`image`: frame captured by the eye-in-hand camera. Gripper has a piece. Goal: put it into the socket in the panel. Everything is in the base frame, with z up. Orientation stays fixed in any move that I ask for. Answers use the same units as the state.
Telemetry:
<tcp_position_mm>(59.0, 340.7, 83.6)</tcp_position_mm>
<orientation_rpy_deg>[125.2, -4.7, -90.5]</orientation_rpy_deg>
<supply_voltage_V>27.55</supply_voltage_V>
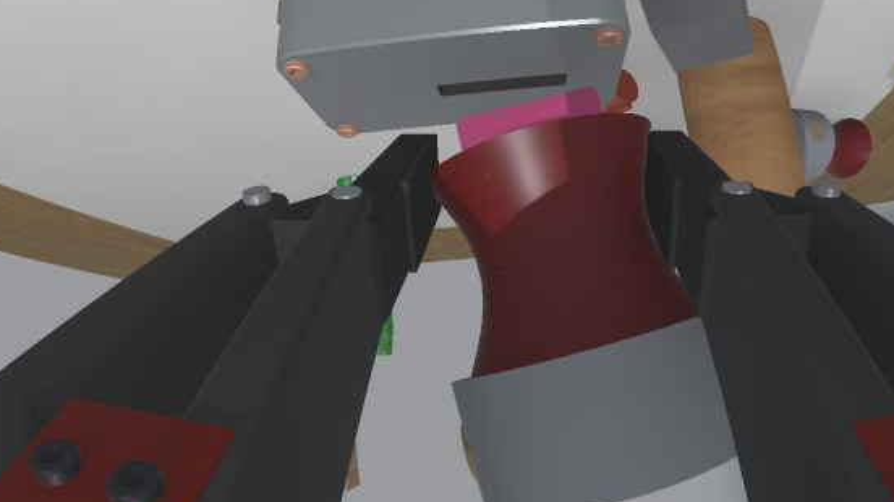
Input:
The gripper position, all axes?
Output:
(59.0, 340.7, 83.6)
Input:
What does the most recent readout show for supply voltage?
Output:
27.55 V
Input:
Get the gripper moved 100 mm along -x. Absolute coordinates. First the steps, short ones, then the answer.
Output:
Now at (59.0, 340.7, 83.6)
Move by (-100.0, 0.0, 0.0)
x: 59.0 - 100.0 = -41.0
y: 340.7 + 0.0 = 340.7
z: 83.6 + 0.0 = 83.6
So: (-41.0, 340.7, 83.6)
